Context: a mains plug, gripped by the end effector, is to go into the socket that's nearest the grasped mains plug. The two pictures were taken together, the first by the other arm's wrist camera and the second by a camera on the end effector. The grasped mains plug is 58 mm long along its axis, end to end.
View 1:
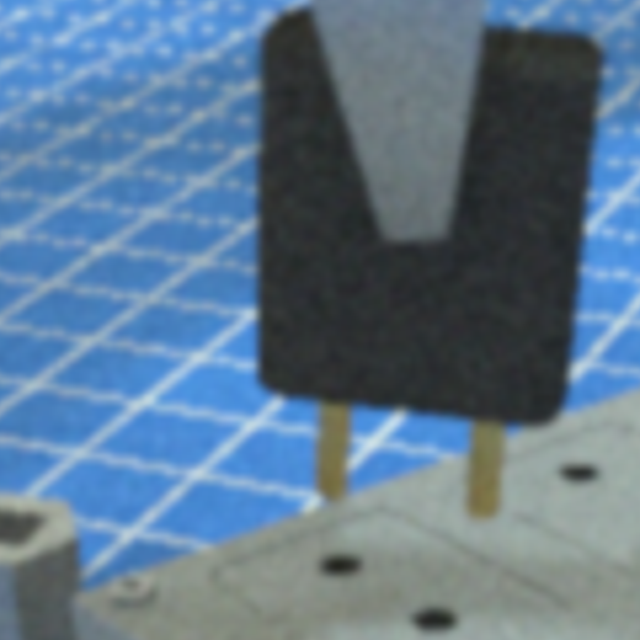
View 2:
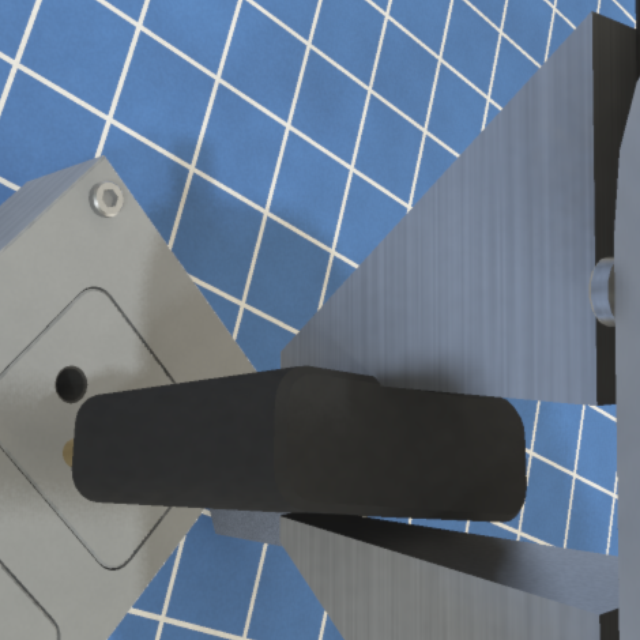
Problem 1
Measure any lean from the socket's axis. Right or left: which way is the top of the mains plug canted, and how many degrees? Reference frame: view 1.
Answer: Right, 3 degrees

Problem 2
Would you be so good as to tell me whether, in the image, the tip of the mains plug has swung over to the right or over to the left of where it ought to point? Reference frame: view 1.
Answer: It has swung 3° over to the left.

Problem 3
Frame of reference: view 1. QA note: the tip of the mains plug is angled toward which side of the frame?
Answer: Left

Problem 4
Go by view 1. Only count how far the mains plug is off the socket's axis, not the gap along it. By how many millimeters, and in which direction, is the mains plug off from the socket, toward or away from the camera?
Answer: 4.1 mm away from the camera

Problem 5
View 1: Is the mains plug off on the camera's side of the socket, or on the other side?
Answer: the other side

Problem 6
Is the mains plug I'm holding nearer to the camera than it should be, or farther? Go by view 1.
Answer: It's farther than it should be.

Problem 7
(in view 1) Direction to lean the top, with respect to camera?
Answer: Away from the camera.

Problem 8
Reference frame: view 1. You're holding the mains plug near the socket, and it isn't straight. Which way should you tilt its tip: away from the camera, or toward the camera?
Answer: toward

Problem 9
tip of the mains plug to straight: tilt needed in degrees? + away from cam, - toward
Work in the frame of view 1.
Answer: -5°

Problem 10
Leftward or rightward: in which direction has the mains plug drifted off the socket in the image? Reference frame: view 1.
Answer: Rightward

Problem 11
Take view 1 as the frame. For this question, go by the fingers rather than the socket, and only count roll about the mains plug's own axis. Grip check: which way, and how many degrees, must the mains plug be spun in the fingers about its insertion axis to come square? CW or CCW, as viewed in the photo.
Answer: CCW 8°

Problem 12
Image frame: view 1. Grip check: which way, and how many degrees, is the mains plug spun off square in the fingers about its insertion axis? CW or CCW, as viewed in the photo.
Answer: CW 8°

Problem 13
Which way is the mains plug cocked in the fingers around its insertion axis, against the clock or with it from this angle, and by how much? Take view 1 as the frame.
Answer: With the clock, 8°

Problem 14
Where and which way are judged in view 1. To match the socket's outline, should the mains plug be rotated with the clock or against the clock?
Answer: with

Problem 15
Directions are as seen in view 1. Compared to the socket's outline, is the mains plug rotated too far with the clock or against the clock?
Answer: against

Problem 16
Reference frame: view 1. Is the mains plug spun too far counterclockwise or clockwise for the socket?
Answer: Counterclockwise
